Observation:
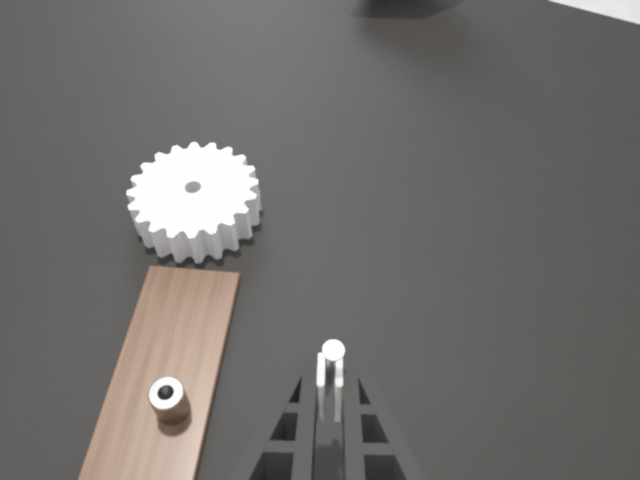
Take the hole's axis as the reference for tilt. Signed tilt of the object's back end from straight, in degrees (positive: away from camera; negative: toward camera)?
-5.7°
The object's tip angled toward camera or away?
away
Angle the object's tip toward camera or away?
toward
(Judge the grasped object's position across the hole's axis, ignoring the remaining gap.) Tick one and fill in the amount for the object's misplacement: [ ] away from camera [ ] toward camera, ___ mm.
Toward camera, 14 mm
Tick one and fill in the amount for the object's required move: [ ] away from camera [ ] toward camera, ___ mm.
Away from camera, 14 mm
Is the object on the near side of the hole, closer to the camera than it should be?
Yes
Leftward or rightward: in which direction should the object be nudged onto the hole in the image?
Leftward
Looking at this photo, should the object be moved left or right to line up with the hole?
It should be moved left.
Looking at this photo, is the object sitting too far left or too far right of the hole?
It's sitting too far right.
